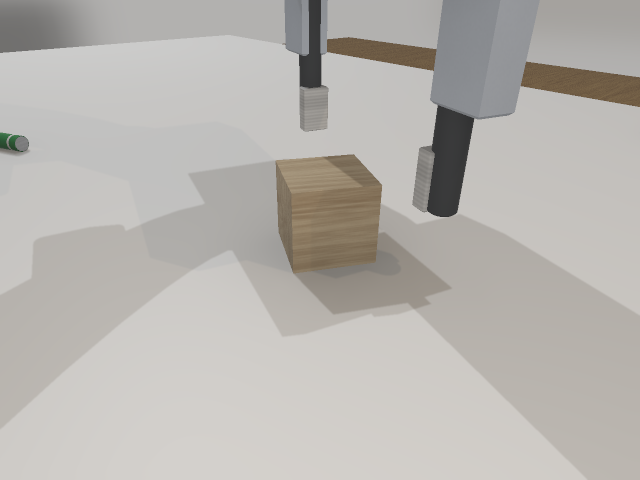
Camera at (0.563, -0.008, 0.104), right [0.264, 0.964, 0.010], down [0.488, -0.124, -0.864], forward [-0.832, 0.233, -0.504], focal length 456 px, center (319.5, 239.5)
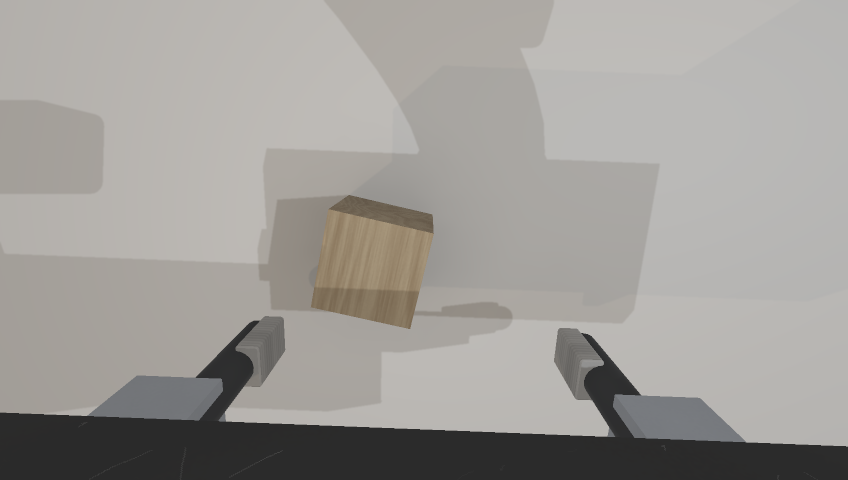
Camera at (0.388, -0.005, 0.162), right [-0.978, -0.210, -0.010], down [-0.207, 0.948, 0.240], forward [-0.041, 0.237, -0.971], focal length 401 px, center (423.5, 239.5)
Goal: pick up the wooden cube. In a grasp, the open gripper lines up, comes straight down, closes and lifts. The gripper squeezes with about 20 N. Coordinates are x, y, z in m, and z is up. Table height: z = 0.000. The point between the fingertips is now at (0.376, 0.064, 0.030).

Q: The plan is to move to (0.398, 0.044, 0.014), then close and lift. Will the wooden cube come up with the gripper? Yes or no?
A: Yes

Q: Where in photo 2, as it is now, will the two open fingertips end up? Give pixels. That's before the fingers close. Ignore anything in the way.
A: (250, 256) and (502, 267)

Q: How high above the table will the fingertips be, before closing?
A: 0.014 m

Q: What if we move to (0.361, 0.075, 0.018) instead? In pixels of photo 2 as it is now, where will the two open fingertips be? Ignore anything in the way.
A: (328, 352) and (573, 362)

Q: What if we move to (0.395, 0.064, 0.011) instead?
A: (255, 302) and (496, 312)
